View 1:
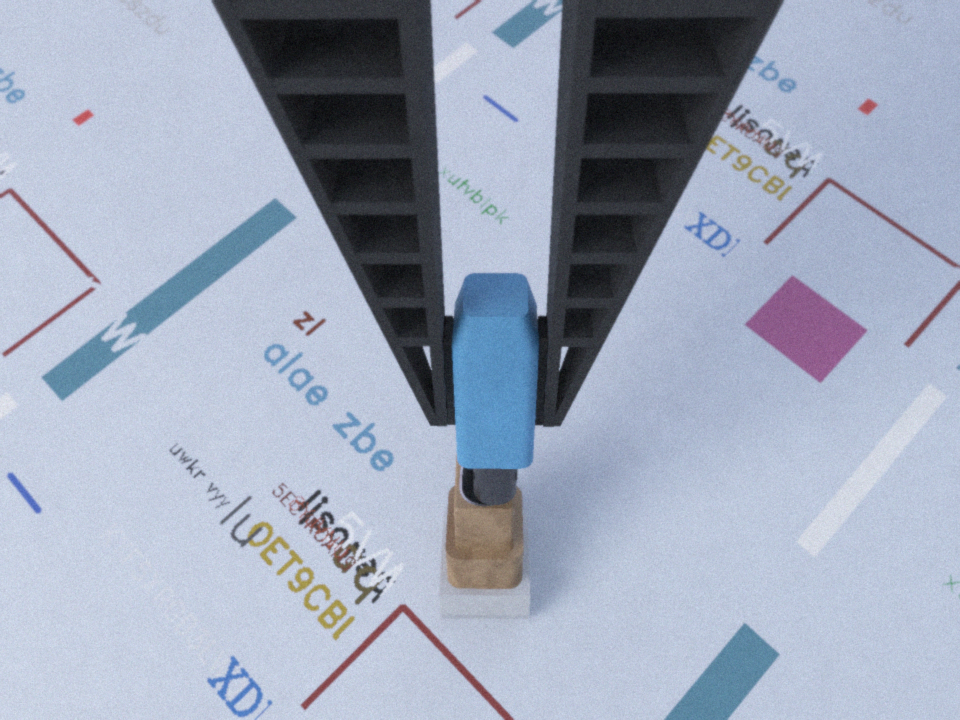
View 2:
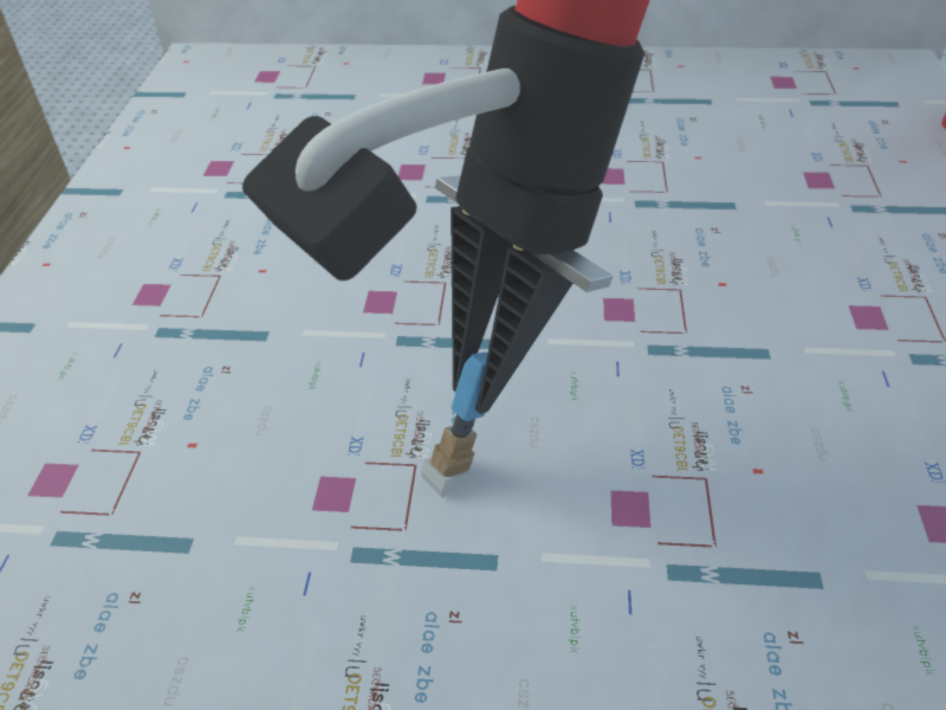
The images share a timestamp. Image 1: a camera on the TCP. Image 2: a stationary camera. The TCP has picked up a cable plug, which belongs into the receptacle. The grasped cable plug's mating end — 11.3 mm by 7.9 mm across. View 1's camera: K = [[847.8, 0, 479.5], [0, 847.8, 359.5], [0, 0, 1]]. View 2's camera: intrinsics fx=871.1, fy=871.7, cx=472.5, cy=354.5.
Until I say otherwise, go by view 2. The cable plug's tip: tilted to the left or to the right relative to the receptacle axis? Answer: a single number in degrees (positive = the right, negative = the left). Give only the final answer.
0.0

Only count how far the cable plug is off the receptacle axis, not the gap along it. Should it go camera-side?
No.

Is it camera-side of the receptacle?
Yes.

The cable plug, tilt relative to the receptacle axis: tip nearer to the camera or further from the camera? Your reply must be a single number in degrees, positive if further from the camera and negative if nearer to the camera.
0.0

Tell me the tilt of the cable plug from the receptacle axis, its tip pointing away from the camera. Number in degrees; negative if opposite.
0.0

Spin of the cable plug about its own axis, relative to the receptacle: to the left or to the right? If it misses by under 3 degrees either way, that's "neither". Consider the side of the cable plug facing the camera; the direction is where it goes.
neither
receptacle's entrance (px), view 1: (484, 479)
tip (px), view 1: (495, 481)
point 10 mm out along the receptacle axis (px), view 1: (484, 444)
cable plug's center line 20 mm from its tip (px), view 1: (495, 407)
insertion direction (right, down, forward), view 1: [0.01, 0.73, 0.68]
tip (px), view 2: (461, 430)
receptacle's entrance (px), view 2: (461, 430)
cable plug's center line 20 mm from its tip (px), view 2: (471, 398)
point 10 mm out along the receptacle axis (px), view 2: (466, 415)
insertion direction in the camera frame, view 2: [-0.27, 0.84, 0.48]
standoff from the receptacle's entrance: 2.1 mm
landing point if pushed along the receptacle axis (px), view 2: (460, 433)
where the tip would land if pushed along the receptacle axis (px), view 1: (495, 488)
